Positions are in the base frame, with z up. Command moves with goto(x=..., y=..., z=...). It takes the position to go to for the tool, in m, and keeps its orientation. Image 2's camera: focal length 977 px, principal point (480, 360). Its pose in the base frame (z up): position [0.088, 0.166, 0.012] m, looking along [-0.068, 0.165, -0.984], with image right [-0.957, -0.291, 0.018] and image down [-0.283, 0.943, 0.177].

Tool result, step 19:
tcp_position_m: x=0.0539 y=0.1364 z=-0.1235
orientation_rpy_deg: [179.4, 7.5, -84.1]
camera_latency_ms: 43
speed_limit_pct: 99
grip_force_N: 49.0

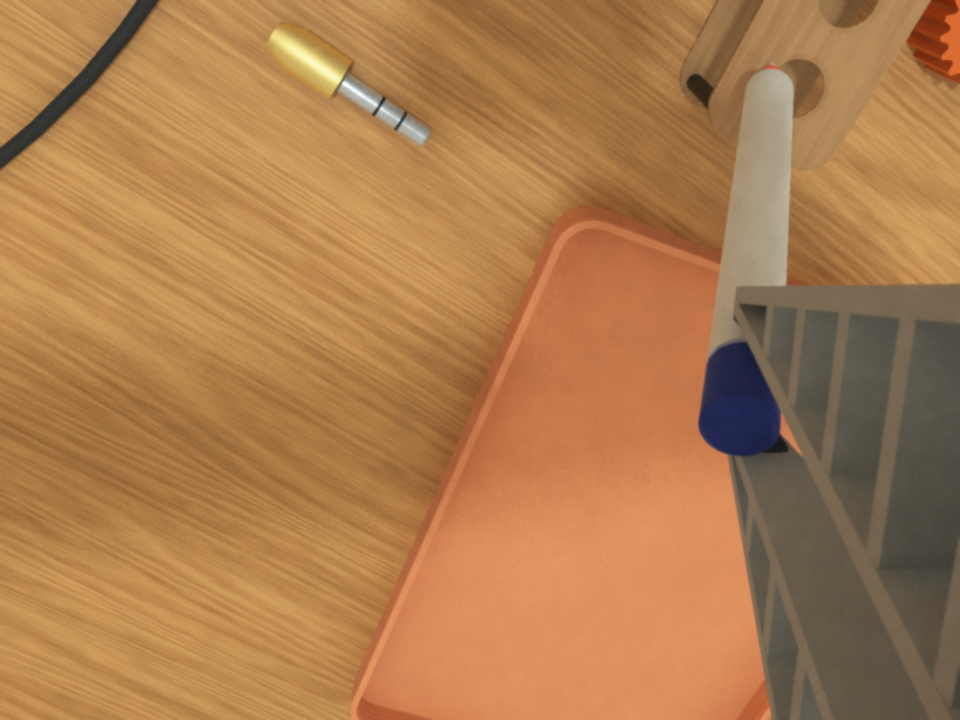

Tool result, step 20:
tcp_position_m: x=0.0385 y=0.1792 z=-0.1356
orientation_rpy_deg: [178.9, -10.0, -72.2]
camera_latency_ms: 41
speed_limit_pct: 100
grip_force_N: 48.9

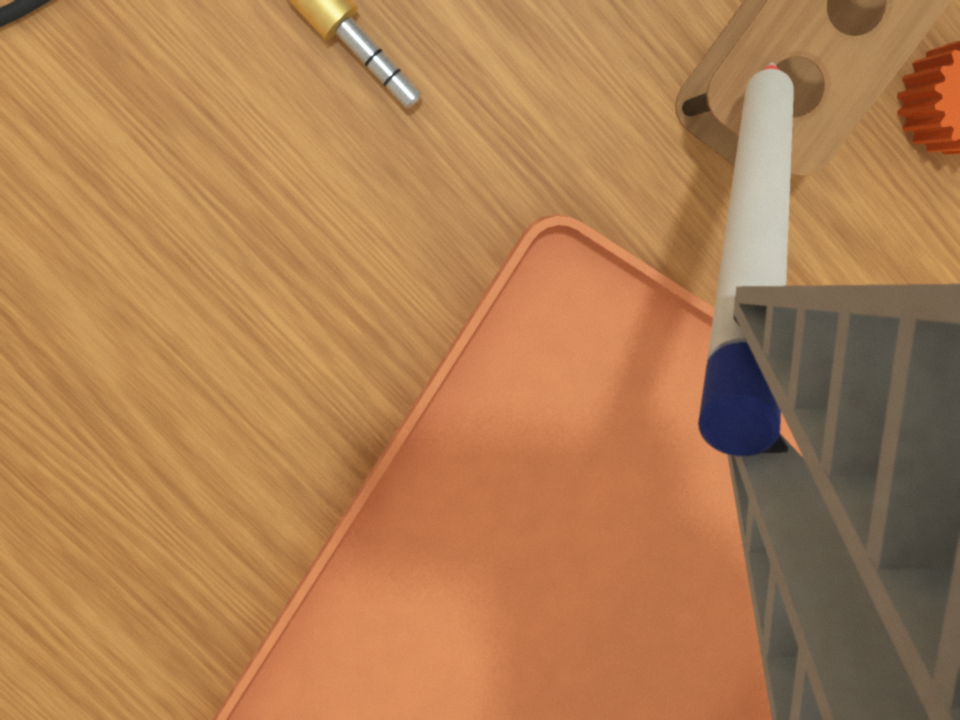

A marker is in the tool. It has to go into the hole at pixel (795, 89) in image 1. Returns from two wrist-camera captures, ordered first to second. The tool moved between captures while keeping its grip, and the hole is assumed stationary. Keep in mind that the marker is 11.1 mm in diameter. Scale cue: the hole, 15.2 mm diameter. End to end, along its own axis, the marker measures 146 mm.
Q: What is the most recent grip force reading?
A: 48.9 N
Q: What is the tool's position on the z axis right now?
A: -0.1356 m
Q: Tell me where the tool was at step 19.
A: x=0.0539 y=0.1364 z=-0.1235
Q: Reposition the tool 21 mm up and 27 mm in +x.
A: goto(x=0.0655, y=0.1792, z=-0.1146)
